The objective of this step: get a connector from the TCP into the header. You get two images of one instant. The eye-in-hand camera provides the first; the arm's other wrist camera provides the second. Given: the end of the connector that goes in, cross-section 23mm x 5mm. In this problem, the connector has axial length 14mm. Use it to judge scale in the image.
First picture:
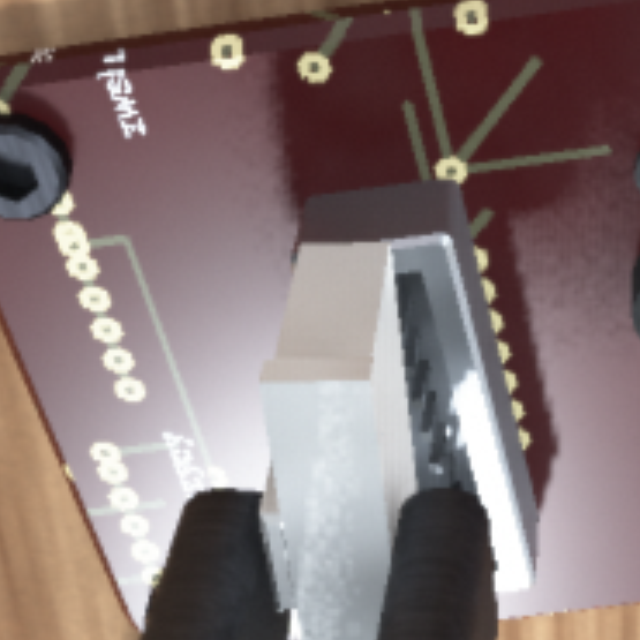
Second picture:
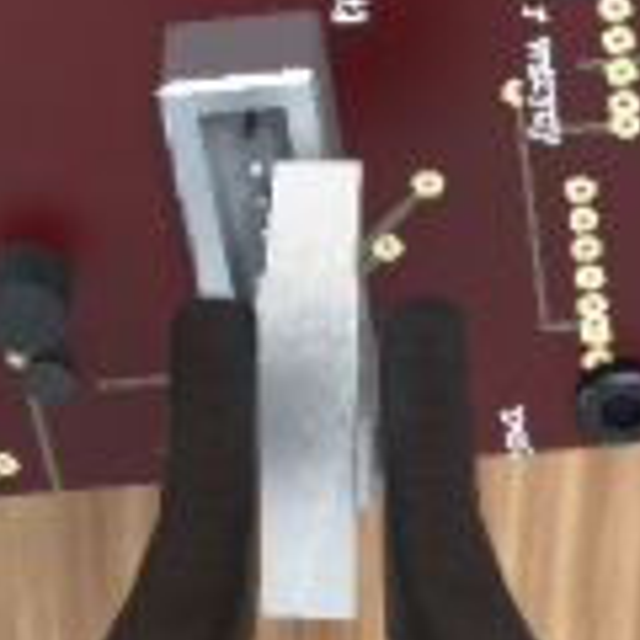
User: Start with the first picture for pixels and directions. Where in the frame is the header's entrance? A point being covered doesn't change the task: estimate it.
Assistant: (420, 435)
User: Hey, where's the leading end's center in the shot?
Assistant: (366, 403)
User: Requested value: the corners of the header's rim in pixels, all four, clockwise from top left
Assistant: (330, 282), (421, 270), (500, 571), (419, 581)
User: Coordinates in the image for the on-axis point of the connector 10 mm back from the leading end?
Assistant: (349, 513)
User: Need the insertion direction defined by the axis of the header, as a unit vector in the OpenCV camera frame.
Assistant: [-0.03, -0.58, 0.81]
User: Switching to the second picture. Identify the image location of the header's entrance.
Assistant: (270, 265)
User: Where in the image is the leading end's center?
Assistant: (317, 310)
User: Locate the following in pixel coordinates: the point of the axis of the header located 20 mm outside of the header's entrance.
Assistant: (255, 488)
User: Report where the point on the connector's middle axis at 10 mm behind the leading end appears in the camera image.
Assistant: (310, 418)
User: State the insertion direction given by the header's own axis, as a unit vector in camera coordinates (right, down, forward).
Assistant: [0.03, -0.64, 0.77]
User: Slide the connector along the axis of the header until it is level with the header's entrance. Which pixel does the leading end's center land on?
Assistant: (317, 303)
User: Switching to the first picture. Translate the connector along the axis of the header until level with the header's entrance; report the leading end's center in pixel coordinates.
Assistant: (367, 396)
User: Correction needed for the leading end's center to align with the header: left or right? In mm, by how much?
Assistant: right, 3.5 mm
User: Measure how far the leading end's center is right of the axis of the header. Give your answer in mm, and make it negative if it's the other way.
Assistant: -3.5
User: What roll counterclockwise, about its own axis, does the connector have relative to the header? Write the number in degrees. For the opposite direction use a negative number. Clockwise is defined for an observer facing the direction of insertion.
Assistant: -8
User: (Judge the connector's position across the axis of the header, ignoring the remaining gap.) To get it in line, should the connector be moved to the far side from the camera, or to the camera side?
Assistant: To the far side from the camera, 2.3 mm.
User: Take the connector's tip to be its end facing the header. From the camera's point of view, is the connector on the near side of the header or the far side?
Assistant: The near side.
